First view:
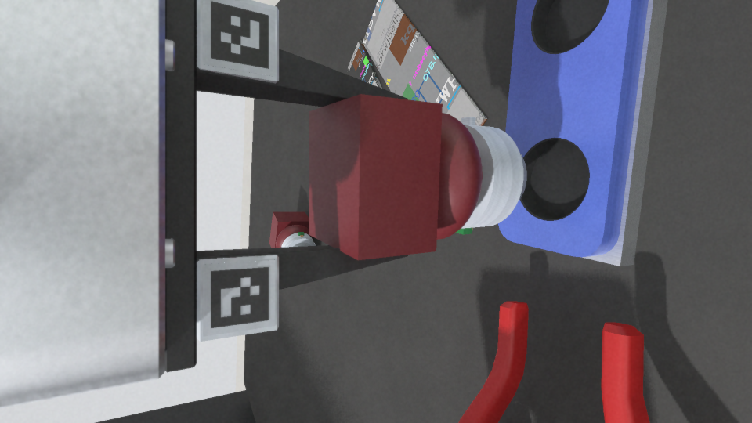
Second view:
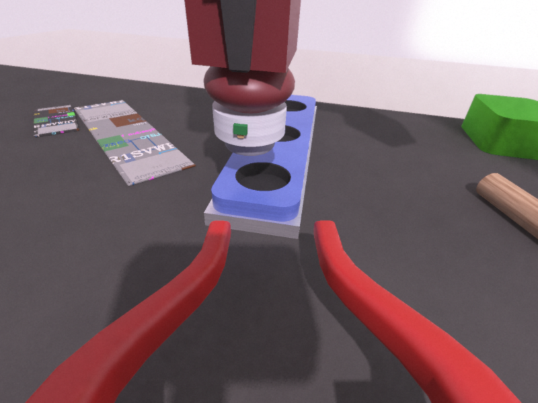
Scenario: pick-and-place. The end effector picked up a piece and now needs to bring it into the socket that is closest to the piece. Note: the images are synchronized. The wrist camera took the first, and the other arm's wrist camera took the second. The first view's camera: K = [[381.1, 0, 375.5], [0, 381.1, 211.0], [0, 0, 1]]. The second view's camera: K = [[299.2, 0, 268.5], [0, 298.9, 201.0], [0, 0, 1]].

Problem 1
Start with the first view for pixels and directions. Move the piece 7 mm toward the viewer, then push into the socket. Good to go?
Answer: No. Tilt the piece's rear end 2 deg toward the top of the picture, pivoting on its tip. Then make that move, and slide it straight in.
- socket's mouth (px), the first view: (549, 179)
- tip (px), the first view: (499, 177)
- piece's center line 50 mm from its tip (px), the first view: (369, 176)
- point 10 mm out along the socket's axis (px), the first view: (529, 178)
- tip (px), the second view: (249, 144)
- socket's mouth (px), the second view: (263, 175)
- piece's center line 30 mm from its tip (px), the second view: (249, 80)
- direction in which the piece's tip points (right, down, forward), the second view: [-0.04, 0.78, 0.62]
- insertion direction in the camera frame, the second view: [-0.04, 0.81, 0.59]
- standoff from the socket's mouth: 17 mm
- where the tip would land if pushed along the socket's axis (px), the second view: (249, 174)
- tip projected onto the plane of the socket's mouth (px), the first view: (532, 179)
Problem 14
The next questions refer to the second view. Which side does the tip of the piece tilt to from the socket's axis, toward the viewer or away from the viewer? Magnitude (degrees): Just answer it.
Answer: away, 2 deg
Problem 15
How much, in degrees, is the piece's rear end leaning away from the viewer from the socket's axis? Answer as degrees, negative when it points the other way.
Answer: -2
